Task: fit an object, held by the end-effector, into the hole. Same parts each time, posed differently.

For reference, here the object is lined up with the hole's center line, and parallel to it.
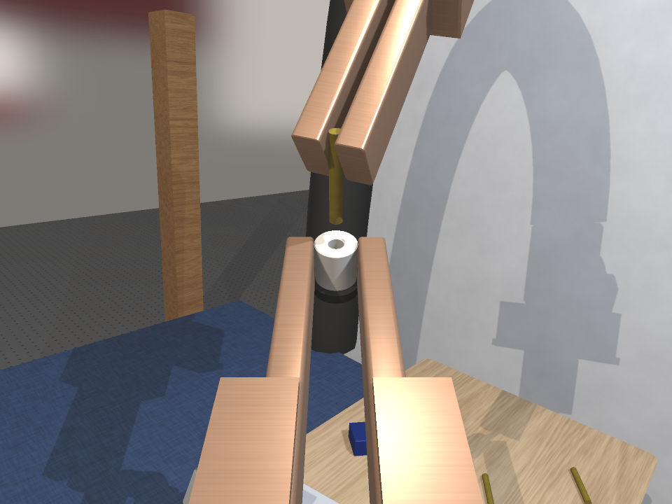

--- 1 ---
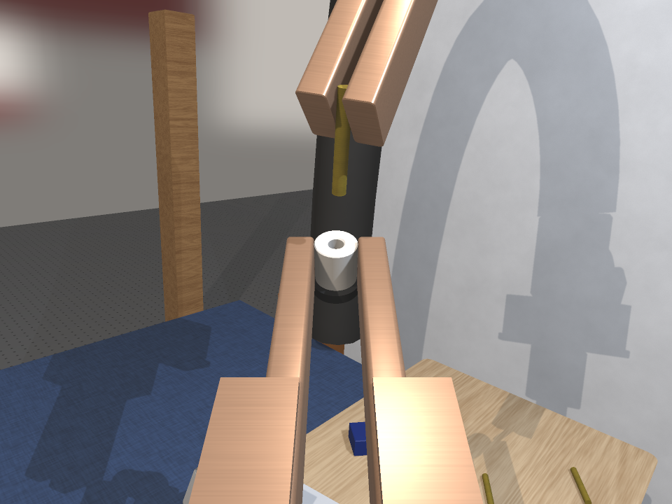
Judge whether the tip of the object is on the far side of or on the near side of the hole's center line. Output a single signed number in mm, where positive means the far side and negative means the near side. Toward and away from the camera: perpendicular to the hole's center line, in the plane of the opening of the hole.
-5.6
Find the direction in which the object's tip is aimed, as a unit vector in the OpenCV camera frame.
[-0.05, 0.84, 0.53]
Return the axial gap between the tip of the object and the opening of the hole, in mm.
26.9

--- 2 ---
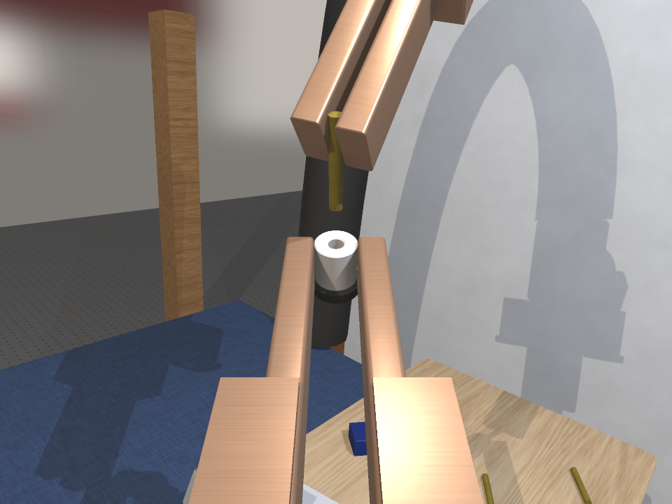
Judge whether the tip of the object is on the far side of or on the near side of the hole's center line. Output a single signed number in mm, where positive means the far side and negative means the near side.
-0.1
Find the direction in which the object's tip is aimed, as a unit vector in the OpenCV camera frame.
[0.00, 0.77, 0.64]
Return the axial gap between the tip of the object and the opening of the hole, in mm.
17.0

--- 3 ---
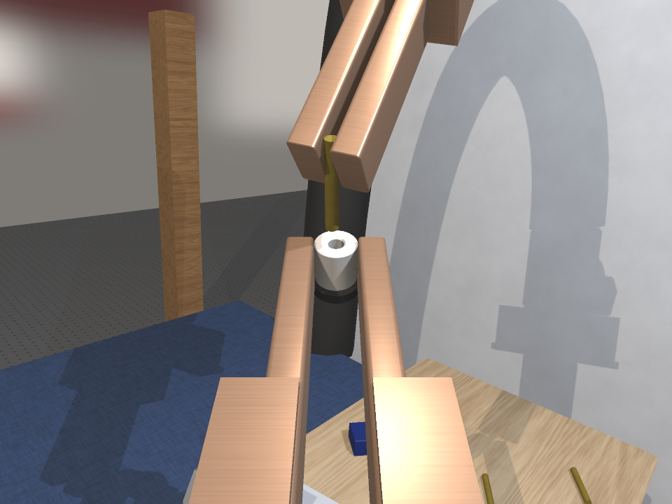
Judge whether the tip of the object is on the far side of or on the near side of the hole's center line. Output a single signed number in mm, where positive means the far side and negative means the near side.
-3.1
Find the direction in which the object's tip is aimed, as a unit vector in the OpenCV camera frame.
[0.00, 0.78, 0.63]
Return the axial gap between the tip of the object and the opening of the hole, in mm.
9.9

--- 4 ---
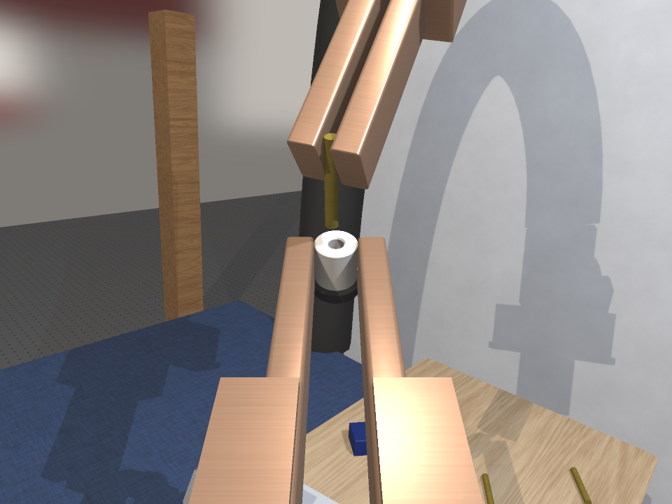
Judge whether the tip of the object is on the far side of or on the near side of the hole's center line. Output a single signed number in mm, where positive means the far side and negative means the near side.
-0.5
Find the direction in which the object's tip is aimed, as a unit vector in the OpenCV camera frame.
[0.00, 0.78, 0.63]
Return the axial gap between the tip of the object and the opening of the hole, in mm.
9.2

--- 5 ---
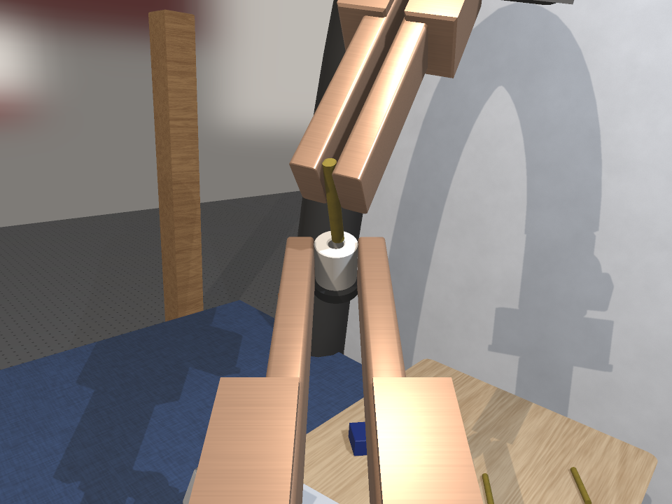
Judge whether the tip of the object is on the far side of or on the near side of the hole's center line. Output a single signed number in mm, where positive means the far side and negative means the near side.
2.1
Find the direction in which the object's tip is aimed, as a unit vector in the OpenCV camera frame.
[0.08, 0.70, 0.71]
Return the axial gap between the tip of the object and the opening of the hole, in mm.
0.5

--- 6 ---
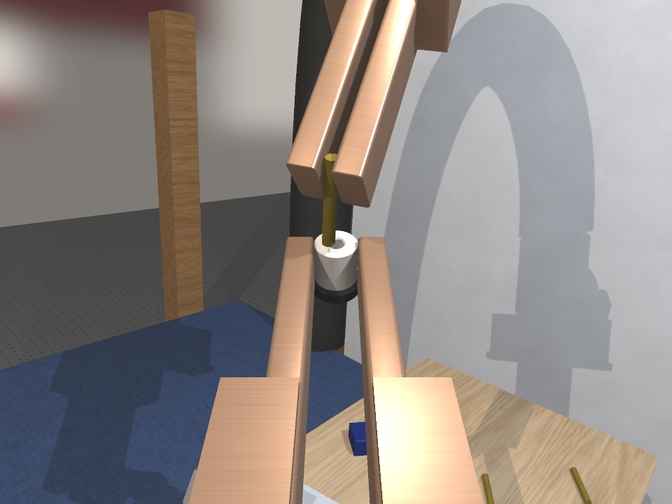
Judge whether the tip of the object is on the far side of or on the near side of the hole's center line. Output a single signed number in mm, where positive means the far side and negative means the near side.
-5.9
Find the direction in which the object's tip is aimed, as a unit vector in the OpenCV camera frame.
[-0.04, 0.76, 0.65]
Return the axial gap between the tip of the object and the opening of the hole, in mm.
4.8
